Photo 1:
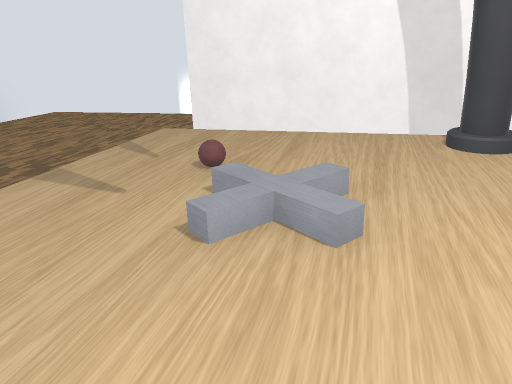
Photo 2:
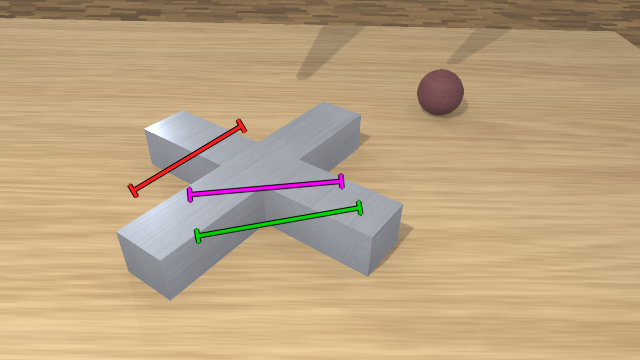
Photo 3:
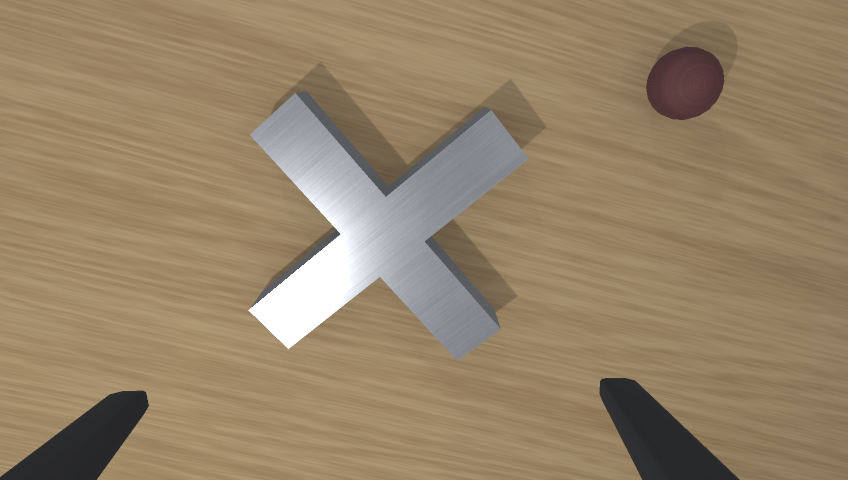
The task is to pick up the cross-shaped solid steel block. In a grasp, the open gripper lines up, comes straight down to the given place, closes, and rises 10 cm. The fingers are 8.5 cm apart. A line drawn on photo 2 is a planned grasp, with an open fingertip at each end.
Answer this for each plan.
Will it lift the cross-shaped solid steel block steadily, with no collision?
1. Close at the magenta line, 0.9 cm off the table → Yes.
